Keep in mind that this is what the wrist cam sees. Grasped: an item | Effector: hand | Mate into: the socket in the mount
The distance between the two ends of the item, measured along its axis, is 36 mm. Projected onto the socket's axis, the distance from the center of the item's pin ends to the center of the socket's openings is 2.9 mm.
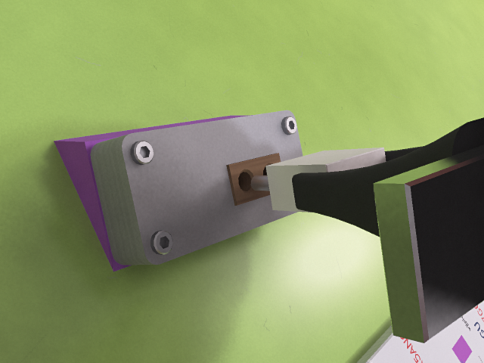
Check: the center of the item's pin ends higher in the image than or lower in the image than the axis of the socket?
lower
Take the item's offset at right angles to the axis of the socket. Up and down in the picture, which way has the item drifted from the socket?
Down
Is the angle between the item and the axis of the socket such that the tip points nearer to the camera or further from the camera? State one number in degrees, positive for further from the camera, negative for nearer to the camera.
7
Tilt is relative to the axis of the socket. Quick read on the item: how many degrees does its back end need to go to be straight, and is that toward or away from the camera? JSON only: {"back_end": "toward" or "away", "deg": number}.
{"back_end": "away", "deg": 7}
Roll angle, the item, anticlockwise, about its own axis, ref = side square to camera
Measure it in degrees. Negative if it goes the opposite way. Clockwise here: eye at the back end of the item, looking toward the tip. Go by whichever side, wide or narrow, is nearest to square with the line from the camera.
12
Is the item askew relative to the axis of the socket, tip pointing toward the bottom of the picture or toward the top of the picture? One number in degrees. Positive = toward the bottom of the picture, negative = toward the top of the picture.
-5
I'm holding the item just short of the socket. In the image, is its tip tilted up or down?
Up
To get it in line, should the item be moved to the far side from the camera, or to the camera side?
To the camera side, 2.0 mm.
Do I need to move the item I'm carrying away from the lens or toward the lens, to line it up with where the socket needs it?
I need to move it toward the lens.
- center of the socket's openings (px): (259, 177)
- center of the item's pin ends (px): (270, 179)
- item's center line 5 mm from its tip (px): (281, 179)
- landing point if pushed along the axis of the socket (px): (263, 180)
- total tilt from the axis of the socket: 9°
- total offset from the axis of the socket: 2.2 mm
